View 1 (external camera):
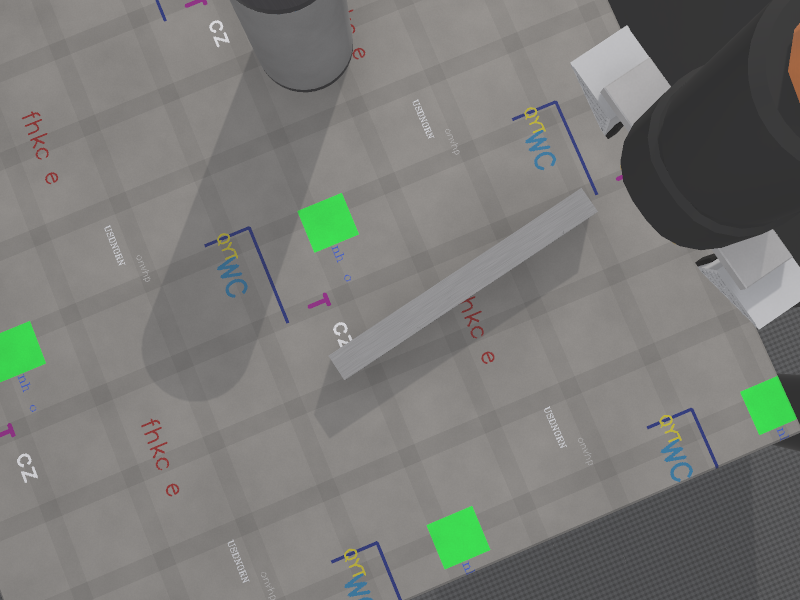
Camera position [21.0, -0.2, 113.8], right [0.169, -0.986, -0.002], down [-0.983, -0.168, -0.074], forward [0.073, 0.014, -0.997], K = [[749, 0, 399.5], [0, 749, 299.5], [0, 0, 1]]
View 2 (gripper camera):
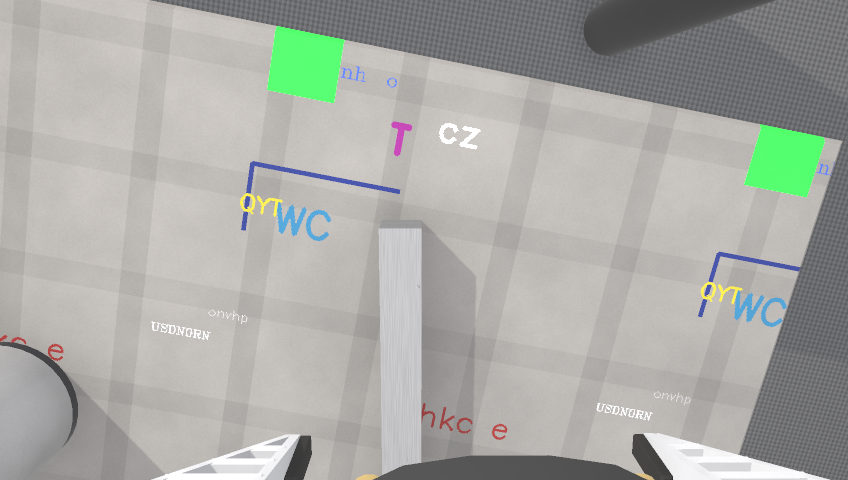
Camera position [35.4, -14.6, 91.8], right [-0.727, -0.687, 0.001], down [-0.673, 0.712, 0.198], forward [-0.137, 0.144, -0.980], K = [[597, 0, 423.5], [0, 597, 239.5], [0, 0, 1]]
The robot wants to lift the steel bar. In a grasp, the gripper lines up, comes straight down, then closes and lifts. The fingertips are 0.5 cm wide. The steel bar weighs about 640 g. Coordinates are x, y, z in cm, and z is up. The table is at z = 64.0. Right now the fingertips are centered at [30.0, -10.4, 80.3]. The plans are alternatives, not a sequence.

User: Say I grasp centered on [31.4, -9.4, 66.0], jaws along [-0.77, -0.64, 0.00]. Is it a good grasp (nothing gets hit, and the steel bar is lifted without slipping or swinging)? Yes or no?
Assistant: No

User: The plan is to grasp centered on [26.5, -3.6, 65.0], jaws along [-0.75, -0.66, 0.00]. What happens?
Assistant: It's held firmly, and lifts cleanly.

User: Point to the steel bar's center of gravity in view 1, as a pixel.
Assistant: [462, 284]

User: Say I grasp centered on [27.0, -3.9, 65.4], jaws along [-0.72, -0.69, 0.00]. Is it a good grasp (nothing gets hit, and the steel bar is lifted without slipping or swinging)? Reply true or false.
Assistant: true

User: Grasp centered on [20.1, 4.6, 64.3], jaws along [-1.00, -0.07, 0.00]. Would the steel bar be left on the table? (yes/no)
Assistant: yes

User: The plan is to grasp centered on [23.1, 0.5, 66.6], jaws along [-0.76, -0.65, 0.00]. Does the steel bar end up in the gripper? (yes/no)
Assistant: no
